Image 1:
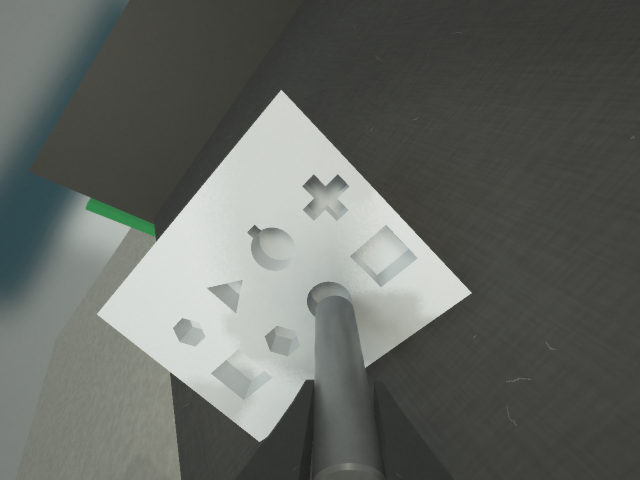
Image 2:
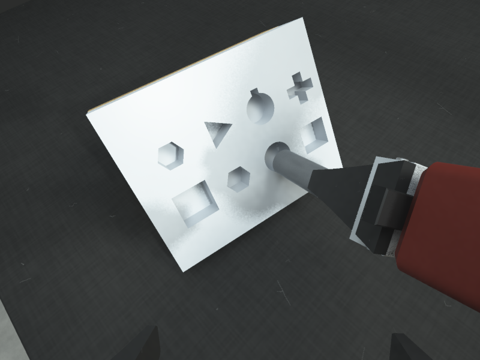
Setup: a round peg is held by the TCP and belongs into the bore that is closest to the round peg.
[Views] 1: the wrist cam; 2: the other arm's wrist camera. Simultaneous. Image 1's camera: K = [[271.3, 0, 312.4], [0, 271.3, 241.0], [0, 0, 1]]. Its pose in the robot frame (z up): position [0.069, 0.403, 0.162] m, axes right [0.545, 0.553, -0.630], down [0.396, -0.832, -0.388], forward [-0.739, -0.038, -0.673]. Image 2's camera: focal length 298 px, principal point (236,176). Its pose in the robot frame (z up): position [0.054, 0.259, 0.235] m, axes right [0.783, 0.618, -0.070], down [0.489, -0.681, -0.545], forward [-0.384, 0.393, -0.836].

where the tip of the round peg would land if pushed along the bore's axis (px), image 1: (334,306)
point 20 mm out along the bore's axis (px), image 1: (327,326)
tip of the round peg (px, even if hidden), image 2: (282,161)
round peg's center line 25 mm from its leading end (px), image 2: (303,172)
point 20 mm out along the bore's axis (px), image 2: (293,162)
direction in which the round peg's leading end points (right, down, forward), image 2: [-0.43, -0.34, 0.84]
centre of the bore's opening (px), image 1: (329,302)
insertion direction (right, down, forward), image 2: [-0.40, -0.24, 0.88]
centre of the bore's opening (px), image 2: (277,156)
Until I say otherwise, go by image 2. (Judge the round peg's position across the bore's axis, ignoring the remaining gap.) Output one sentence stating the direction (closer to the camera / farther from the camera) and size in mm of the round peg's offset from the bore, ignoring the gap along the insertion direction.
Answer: The round peg is 2.7 mm farther from the camera.
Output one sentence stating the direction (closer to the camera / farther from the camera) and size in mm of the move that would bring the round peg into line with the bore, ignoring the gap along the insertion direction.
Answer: Move it 2.7 mm closer to the camera.
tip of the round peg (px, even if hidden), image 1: (334,310)
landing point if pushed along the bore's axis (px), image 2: (279,160)
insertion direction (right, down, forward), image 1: [0.09, -0.30, 0.95]
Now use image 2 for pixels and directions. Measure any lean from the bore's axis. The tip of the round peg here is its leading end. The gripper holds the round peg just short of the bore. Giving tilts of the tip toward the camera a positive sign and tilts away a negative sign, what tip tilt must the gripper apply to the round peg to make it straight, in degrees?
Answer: -4°
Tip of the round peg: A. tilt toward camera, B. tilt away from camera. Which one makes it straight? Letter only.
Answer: B
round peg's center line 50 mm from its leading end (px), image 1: (342,407)
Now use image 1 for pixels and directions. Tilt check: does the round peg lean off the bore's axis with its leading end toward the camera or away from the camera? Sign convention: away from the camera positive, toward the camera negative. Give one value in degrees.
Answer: -5
